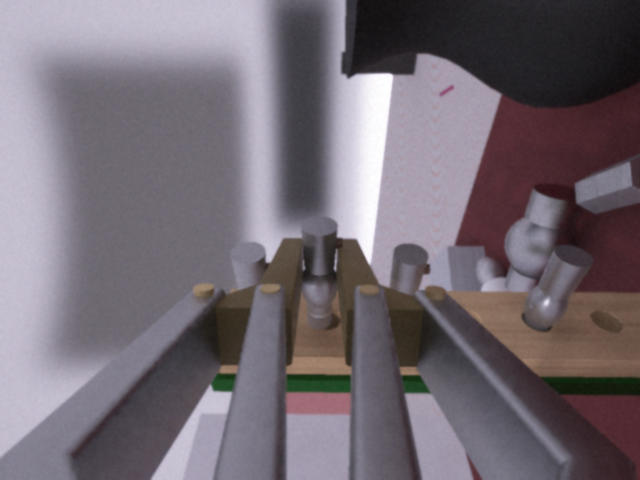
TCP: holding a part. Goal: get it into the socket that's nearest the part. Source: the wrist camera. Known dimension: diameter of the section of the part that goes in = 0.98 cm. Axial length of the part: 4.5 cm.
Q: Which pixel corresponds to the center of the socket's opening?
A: (327, 318)

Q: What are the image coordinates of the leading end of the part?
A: (319, 320)

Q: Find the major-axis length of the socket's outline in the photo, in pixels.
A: 27

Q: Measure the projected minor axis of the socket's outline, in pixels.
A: 21

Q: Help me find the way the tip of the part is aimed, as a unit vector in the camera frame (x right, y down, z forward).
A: [0.00, 0.82, 0.57]

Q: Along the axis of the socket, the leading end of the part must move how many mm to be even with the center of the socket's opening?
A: 2.5 mm

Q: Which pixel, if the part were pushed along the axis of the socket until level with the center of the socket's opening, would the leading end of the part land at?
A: (319, 324)

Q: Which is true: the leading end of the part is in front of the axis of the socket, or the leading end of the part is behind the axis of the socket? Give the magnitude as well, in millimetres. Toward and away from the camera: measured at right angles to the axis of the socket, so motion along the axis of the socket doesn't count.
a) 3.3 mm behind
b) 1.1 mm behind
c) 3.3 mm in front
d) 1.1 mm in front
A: c

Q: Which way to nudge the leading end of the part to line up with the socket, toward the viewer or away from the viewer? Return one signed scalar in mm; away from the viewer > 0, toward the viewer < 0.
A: 3.3

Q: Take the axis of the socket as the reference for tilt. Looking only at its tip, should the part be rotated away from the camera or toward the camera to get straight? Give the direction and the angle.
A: Away from the camera, 3°

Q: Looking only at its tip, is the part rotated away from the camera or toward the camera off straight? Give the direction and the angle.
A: Toward the camera, 3°

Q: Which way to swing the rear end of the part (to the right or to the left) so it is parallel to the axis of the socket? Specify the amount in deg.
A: 0°
